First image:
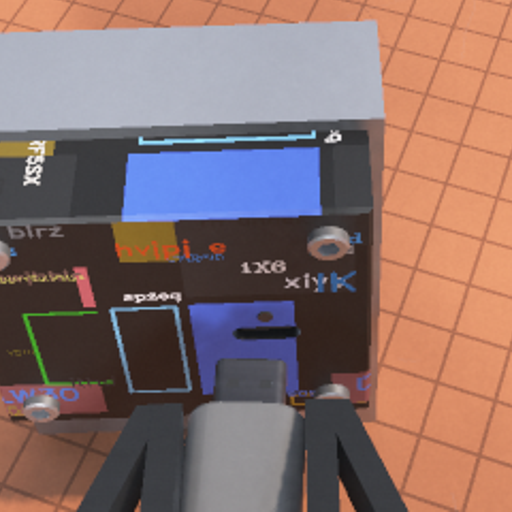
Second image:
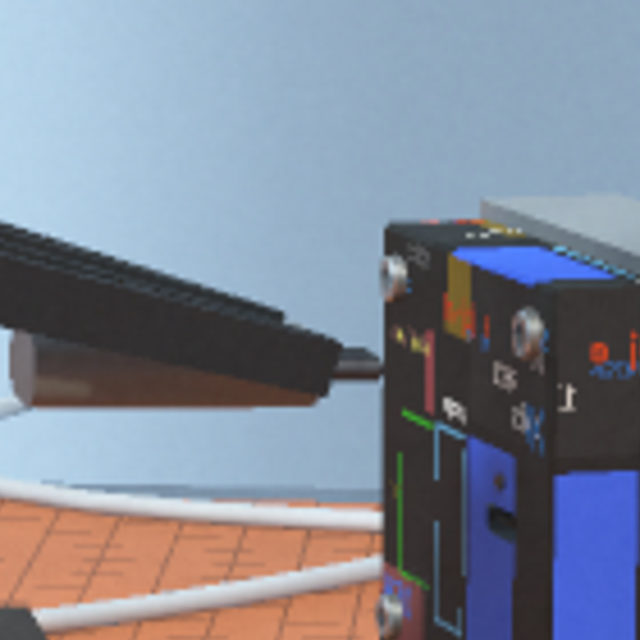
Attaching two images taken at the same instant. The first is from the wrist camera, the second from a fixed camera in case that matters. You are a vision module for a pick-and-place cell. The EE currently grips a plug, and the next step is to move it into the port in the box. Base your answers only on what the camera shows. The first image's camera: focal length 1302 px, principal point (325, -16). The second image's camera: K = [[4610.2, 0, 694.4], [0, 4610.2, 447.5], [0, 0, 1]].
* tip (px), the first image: (251, 363)
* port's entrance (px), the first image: (266, 332)
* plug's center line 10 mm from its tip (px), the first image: (245, 444)
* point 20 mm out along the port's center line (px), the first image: (266, 478)
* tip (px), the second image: (372, 363)
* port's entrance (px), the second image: (500, 522)
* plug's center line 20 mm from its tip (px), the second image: (184, 364)
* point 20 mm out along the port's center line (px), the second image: (320, 533)
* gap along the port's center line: 14.1 mm
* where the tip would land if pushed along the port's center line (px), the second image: (500, 358)
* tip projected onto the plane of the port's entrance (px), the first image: (252, 259)

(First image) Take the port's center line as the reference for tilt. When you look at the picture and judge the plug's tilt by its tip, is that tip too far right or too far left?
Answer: The tip is too far right.

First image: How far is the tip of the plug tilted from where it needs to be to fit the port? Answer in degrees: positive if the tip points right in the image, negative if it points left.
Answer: +4°

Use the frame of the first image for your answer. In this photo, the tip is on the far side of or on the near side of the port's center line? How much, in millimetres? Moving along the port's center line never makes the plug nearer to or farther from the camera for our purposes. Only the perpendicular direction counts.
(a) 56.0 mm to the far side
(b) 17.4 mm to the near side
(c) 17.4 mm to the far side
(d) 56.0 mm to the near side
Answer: b

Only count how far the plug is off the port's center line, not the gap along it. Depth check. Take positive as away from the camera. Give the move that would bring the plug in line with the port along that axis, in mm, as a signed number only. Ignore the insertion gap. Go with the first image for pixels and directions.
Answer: +17.4

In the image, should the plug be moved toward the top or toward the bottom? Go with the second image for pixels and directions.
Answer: Bottom

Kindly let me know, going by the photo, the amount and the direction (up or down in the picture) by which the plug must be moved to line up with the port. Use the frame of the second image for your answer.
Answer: Down, 17.3 mm

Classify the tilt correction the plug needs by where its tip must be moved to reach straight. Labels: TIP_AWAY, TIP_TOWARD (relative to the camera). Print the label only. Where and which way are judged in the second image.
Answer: TIP_AWAY

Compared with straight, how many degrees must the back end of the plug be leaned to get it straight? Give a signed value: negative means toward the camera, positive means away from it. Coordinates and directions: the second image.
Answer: -3°
